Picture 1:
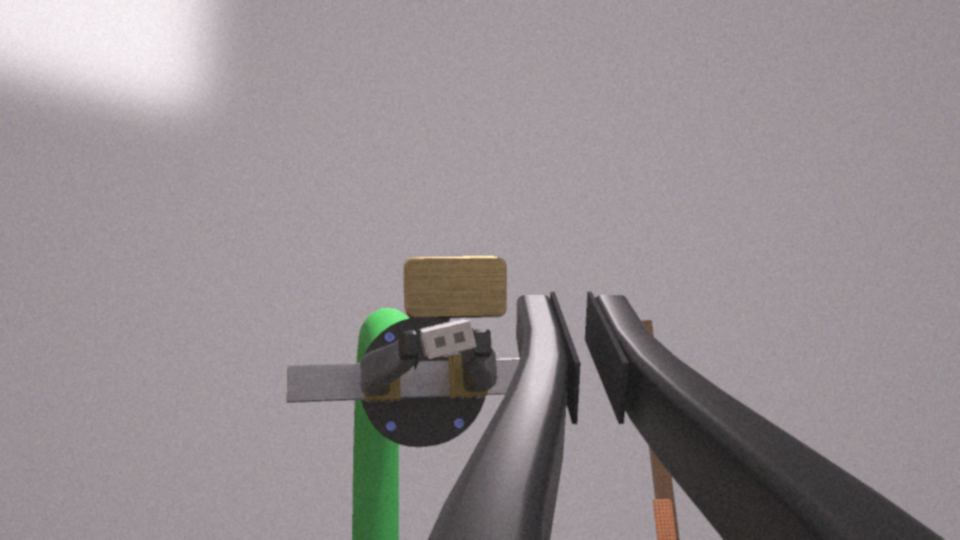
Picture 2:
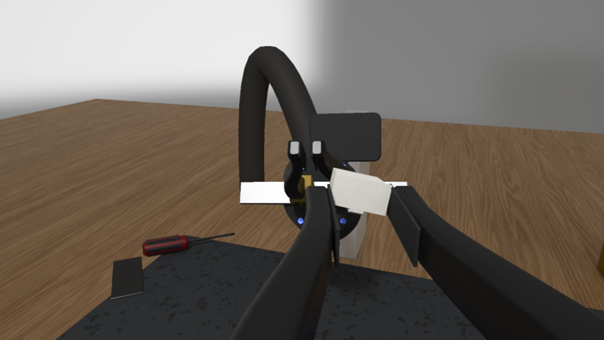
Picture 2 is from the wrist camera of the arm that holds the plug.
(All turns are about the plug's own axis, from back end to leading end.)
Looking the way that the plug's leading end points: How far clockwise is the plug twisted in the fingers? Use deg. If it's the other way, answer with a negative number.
12
